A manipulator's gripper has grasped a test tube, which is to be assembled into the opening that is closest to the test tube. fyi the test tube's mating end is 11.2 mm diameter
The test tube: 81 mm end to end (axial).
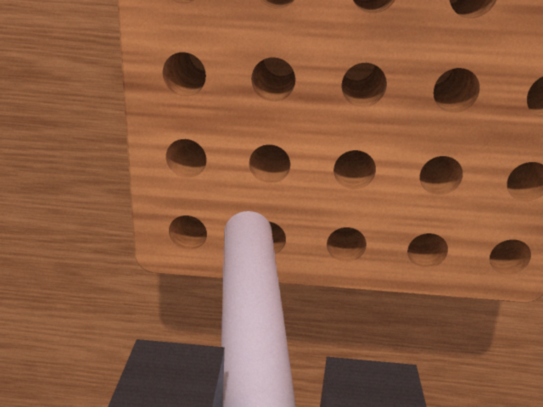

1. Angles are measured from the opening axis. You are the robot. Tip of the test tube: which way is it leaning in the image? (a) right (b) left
b
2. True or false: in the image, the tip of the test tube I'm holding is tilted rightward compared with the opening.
False
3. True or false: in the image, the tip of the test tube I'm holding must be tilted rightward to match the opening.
True
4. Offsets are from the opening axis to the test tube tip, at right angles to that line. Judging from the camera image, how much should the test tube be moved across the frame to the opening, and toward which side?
1.4 mm toward the right
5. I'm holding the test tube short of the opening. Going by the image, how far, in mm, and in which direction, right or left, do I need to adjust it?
1.4 mm, right
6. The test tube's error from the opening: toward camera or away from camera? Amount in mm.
Away from camera, 1.2 mm.
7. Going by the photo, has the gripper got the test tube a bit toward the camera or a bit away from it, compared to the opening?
A bit away from the camera, 1.2 mm.
